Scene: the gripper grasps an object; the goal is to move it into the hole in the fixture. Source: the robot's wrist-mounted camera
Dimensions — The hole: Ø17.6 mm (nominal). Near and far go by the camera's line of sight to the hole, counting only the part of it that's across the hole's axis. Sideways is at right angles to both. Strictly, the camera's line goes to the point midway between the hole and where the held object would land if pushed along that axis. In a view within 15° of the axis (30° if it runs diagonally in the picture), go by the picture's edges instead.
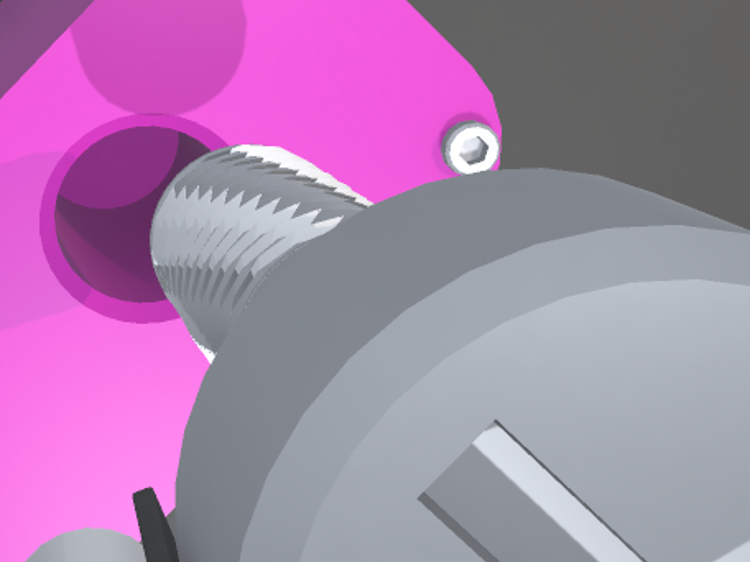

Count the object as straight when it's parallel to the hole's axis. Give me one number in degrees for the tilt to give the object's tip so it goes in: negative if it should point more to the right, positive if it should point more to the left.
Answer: -3°

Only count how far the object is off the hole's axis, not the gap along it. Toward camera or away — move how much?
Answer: 1 mm away from the camera.

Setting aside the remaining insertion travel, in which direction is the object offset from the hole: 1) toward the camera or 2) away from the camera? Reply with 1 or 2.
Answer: 1

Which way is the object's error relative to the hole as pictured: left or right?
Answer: Right

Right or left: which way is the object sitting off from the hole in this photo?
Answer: right

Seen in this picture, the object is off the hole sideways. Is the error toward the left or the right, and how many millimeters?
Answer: Toward the right, 6 mm

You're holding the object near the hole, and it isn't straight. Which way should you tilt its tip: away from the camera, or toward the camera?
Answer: toward

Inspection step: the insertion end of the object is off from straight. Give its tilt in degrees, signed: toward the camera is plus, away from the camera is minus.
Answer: -2°

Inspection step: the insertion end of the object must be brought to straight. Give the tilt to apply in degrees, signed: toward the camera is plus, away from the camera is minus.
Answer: 2°
